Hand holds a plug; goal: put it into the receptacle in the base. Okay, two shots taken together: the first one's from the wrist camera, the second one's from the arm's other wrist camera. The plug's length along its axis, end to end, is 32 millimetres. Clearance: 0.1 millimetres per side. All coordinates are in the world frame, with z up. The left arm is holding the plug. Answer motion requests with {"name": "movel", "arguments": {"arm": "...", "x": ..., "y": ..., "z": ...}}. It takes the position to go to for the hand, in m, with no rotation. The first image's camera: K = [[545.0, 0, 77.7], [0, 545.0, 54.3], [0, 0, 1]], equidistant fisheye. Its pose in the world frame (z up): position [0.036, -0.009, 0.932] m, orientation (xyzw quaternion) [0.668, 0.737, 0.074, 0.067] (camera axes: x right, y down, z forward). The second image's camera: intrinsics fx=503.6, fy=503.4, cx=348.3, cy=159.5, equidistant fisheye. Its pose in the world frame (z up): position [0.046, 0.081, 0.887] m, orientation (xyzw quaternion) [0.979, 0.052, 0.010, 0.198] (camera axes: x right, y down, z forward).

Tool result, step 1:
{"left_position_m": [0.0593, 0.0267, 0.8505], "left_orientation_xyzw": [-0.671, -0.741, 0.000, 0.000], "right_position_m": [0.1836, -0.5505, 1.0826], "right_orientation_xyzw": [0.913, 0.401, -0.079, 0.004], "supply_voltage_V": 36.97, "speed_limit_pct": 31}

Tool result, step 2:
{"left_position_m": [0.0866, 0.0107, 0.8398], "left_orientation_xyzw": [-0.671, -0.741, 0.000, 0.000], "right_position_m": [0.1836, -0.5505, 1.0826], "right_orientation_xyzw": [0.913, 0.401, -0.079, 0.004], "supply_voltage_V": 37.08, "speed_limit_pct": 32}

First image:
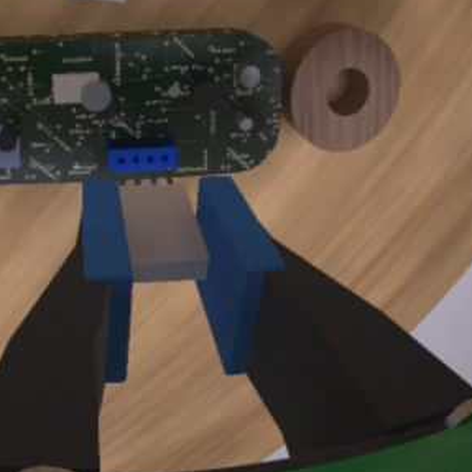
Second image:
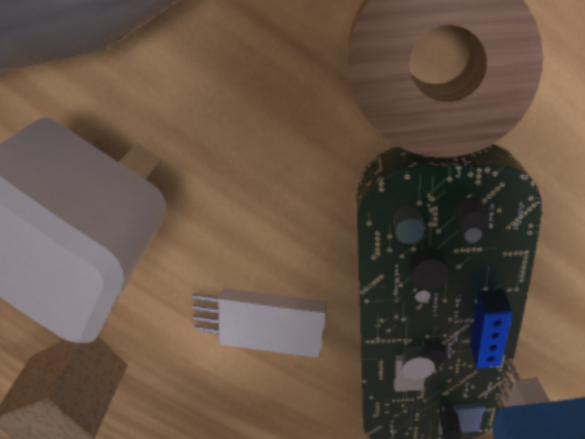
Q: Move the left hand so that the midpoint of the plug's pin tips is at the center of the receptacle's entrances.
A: {"name": "movel", "arguments": {"arm": "left", "x": 0.0868, "y": 0.0116, "z": 0.8299}}

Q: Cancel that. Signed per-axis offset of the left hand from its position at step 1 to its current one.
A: [0.0273, -0.0160, -0.0107]

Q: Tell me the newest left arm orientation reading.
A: [-0.671, -0.741, 0.000, 0.000]
